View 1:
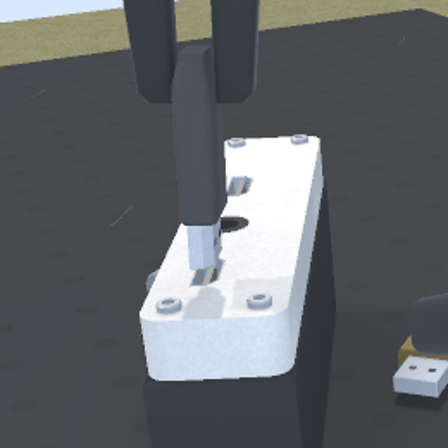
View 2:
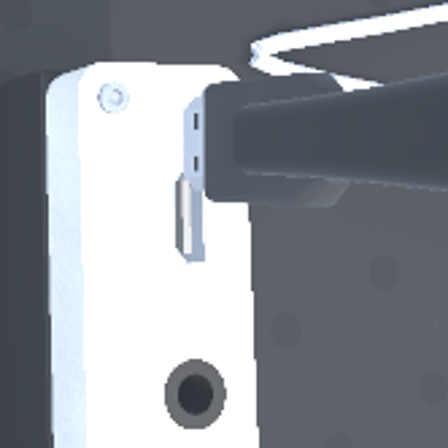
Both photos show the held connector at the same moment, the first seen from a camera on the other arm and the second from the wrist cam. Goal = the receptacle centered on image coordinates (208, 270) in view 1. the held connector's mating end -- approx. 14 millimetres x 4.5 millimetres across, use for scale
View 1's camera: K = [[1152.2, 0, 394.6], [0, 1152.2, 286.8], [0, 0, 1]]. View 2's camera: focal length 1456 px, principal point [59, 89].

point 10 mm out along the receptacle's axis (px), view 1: [202, 225]
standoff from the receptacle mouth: 7.1 mm
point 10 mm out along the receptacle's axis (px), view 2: [221, 213]
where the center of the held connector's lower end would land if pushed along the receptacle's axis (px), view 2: [174, 147]
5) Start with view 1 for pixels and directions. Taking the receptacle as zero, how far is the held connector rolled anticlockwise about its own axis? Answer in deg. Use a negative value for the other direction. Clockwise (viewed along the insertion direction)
0
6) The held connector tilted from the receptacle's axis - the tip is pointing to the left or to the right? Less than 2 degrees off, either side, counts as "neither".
left
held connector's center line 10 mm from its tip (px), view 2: [227, 142]
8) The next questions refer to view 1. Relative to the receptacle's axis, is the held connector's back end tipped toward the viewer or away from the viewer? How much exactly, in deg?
away, 4 degrees
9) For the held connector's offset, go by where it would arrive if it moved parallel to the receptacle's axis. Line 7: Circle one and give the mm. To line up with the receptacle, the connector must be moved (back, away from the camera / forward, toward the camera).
Back, away from the camera, 10.8 mm
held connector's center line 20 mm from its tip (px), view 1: [201, 158]
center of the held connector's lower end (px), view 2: [197, 143]
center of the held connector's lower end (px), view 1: [207, 258]
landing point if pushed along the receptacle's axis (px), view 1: [211, 291]
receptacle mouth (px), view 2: [189, 216]
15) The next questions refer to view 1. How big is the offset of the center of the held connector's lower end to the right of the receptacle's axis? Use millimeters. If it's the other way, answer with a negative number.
0.0
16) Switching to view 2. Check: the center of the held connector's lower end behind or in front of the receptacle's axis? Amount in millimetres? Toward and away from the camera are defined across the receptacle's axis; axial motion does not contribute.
in front, 0.8 mm
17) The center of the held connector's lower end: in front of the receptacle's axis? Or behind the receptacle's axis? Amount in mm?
in front, 0.8 mm
